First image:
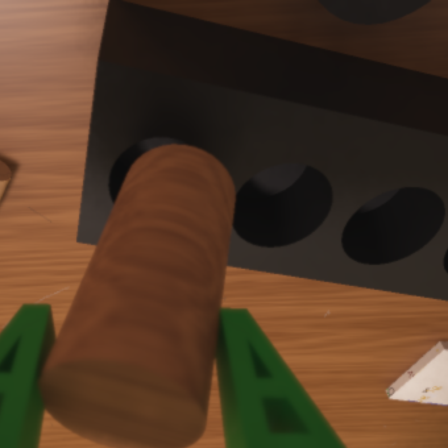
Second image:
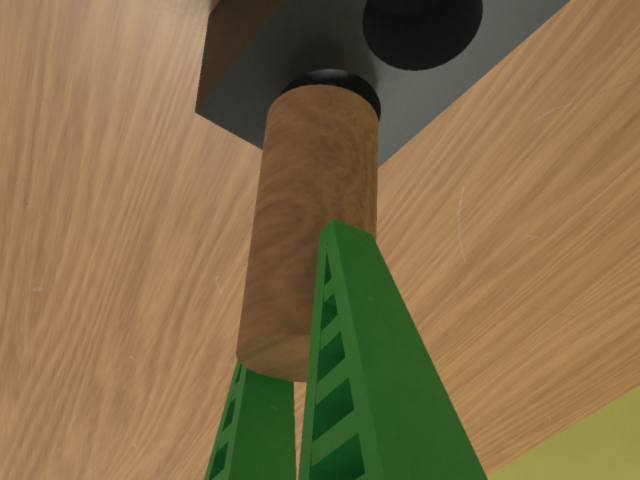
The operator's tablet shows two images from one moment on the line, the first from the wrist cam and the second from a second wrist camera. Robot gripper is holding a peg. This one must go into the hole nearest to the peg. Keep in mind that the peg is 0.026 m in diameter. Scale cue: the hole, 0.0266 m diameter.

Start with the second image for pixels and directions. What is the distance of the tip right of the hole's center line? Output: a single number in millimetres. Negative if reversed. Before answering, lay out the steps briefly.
Tip at (322, 124), hole at (328, 114)
Gap along the axis ≈ 10.6 mm
Pushed straight in, it lands at (321, 96)
Its miss has a component of 6.0 px left
Scale that way ≈ 4.05 px/mm
Offset = 6.0 / 4.05 = 1.5 mm
So: -1.5
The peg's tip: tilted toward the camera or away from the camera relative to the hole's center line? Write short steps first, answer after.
If it were straight, the peg would be seen about 39° from end-on
It's seen about 49° from end-on
Its tail end leans 49 - 39 = 10° away from the camera, so its tip points toward the camera
So: toward
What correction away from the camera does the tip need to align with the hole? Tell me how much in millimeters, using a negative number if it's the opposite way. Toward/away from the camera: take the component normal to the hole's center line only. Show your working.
The second image: tip at (322, 124), hole at (328, 114)
The first image: tip at (178, 197), hole at (160, 187)
Let g be the gap along the axis, d the offset away from the second image's camera, and s the offset to the right in the second image
s ≈ -1.5 mm
In the second image it looks 2.2 mm out along the axis: 0.62 g + 0.78 d + 0.01 s = 2.2
In the first image it looks 4.2 mm across the axis (right is positive): -0.89 d + 0.46 s = 4.2
Solving: g = 10.5 mm, d = -5.5 mm
So: 5.5
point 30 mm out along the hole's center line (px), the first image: (163, 266)
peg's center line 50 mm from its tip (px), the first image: (131, 370)
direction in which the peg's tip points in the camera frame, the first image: [0.20, -0.73, 0.65]
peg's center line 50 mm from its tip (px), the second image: (307, 322)
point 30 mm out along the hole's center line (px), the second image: (334, 200)
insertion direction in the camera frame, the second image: [-0.04, -0.77, 0.64]
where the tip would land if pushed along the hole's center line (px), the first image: (176, 172)
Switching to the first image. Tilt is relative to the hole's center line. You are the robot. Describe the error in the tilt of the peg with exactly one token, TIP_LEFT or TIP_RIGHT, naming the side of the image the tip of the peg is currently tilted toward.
TIP_RIGHT
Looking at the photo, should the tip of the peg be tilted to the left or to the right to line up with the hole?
To the left.
